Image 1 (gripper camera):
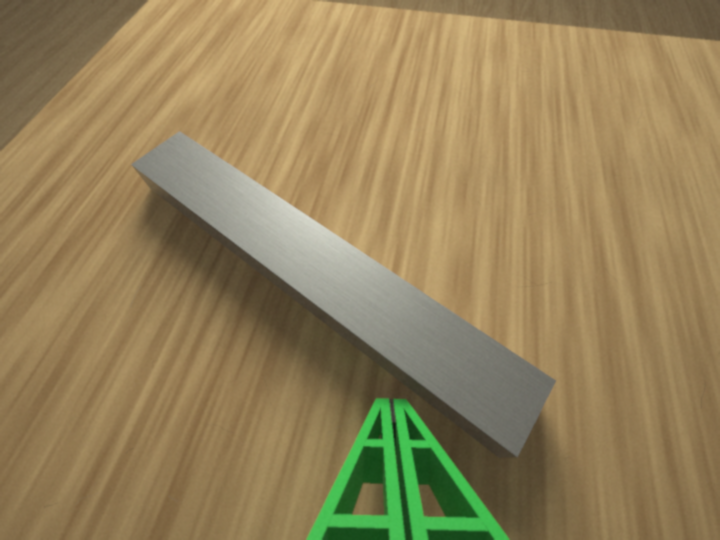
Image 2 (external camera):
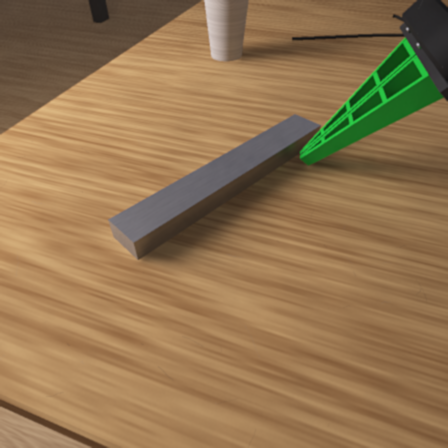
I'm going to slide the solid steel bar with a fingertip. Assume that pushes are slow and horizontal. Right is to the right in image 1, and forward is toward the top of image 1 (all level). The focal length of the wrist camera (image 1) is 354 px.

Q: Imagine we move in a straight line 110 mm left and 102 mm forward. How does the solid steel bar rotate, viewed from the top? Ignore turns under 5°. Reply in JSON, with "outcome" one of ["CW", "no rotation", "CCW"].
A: {"outcome": "no rotation"}
